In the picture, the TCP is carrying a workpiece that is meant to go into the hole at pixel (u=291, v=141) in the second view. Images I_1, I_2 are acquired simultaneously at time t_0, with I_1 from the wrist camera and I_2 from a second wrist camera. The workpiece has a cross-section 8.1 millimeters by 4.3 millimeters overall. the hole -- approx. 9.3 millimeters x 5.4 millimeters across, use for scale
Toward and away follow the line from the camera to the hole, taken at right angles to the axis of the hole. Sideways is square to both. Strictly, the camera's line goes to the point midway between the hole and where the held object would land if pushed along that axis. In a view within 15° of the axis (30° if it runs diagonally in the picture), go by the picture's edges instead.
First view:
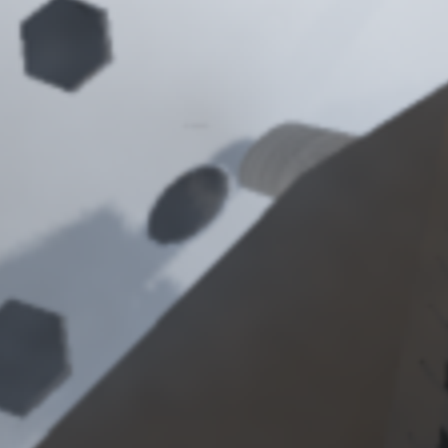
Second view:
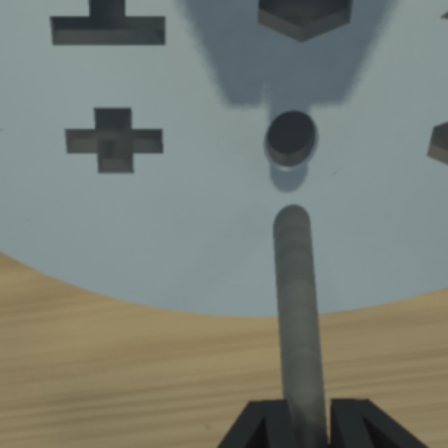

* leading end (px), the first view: (272, 155)
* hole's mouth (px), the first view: (190, 205)
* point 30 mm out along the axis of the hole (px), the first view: (315, 250)
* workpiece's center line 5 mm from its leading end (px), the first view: (292, 161)
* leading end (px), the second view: (291, 227)
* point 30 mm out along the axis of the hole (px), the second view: (306, 370)
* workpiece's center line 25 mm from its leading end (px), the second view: (305, 417)
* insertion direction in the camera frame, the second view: [-0.01, -0.82, 0.57]
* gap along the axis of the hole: 6.1 mm
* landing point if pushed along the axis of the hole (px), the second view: (288, 186)
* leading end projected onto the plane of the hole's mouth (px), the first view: (249, 149)
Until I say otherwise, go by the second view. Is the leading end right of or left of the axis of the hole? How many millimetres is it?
left, 0.6 mm
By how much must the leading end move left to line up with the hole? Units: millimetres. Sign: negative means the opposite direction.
-0.6
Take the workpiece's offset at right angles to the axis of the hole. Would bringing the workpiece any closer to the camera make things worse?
No
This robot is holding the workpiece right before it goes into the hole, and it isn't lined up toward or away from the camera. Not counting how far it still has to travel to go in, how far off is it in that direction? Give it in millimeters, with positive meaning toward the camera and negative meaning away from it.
-7.6 mm
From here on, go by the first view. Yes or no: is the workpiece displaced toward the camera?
No
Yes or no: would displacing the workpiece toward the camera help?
Yes
